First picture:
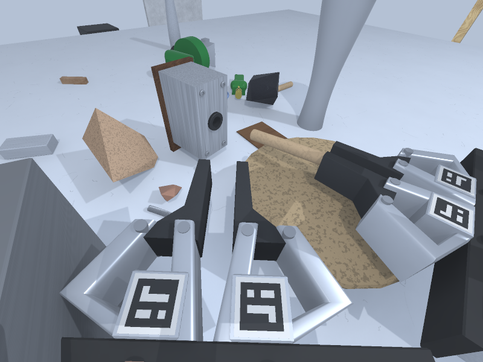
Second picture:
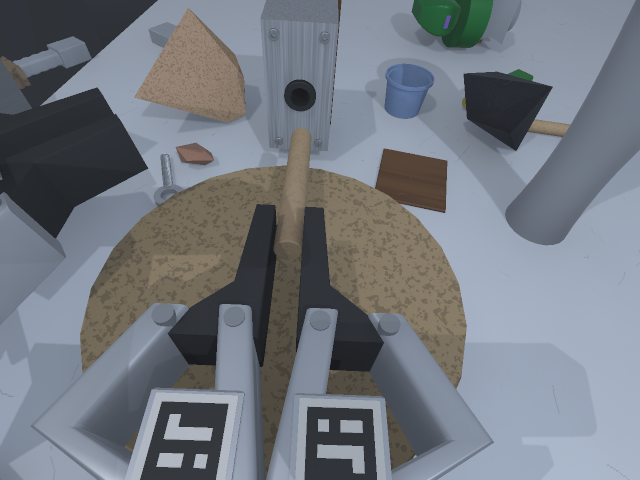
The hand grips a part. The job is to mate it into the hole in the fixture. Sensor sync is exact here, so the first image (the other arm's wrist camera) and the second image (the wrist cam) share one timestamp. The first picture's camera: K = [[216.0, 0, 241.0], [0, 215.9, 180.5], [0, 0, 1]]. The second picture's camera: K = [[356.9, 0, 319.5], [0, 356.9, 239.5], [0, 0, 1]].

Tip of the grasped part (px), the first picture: (253, 134)
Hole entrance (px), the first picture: (216, 122)
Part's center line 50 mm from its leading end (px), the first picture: (315, 156)
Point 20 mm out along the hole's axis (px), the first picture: (235, 131)
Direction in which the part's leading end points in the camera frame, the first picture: [-0.77, -0.39, 0.51]
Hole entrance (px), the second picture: (299, 97)
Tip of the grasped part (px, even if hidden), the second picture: (301, 136)
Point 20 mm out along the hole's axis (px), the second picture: (297, 121)
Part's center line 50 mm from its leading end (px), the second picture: (292, 213)
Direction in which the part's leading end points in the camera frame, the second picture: [0.02, -0.70, 0.72]
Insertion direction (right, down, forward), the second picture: [0.02, -0.78, 0.62]
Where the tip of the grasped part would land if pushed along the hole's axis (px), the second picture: (305, 92)
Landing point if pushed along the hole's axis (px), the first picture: (218, 117)

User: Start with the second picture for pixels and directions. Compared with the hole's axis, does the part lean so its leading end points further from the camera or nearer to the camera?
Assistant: Further

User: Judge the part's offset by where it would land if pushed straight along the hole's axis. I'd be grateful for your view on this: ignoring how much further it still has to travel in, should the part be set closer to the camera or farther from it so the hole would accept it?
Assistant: farther

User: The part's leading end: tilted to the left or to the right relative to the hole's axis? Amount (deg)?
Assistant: Right, 1 degree

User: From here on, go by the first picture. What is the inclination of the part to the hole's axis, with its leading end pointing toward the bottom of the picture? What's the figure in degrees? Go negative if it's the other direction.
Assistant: 5

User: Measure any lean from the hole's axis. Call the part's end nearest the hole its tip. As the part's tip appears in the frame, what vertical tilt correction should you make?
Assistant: Tip tilted up
